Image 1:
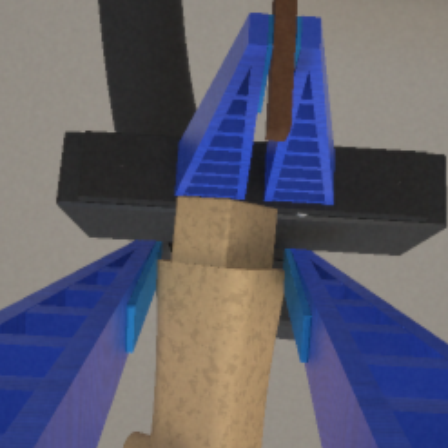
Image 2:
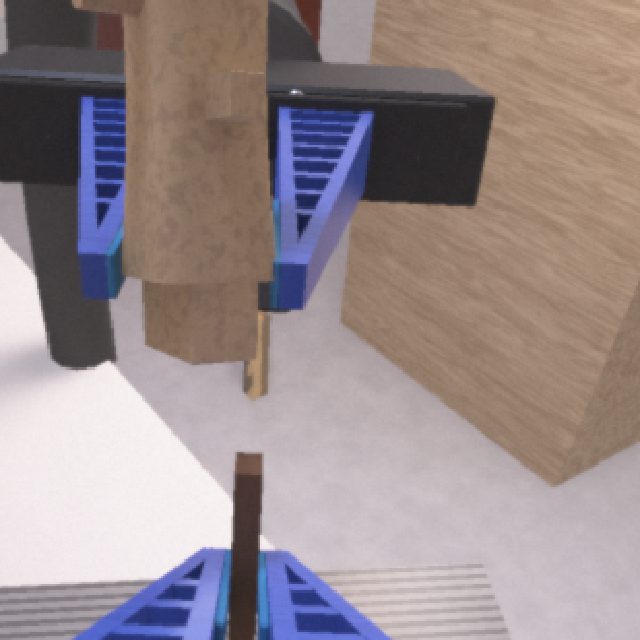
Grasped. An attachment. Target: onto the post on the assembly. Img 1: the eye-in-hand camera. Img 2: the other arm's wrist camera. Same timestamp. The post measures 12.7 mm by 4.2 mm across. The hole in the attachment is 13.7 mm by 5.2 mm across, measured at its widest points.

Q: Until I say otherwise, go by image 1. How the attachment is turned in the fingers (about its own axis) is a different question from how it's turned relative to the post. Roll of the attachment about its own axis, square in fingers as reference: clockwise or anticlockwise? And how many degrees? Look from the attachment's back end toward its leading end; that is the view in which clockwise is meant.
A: 29 degrees anticlockwise
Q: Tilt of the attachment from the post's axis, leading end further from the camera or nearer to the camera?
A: Nearer
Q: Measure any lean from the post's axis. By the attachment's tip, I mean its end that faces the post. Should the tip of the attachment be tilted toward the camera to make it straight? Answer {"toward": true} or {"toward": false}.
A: {"toward": false}
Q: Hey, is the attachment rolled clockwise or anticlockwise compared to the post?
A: Anticlockwise
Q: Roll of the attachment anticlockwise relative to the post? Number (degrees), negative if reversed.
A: 29
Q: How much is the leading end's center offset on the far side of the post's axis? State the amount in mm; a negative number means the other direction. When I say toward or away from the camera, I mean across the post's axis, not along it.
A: -9.3
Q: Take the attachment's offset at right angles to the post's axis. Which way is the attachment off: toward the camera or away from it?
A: Toward the camera, 9.3 mm.
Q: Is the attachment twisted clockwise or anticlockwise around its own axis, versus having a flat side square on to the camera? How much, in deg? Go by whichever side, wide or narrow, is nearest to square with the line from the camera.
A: 29 degrees anticlockwise
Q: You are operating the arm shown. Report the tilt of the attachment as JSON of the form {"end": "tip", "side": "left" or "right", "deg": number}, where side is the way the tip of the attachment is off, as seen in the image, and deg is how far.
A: {"end": "tip", "side": "right", "deg": 2}
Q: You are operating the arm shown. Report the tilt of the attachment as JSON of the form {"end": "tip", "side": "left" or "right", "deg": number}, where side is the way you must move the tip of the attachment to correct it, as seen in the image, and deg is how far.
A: {"end": "tip", "side": "left", "deg": 2}
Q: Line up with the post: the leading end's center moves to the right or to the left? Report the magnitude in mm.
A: 8.5 mm right
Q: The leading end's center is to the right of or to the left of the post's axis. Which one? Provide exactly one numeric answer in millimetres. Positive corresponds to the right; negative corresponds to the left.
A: -8.5
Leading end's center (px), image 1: (229, 202)
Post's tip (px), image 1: (277, 134)
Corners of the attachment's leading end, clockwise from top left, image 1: (175, 195), (230, 199), (278, 208), (228, 205)
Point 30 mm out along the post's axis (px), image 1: (269, 285)
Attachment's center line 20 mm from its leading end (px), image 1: (219, 311)
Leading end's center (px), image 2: (198, 352)
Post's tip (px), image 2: (249, 463)
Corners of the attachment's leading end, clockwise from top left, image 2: (143, 345), (204, 340), (259, 360), (192, 366)
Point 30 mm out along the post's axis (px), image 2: (259, 257)
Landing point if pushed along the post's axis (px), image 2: (196, 446)
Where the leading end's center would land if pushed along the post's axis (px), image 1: (234, 121)
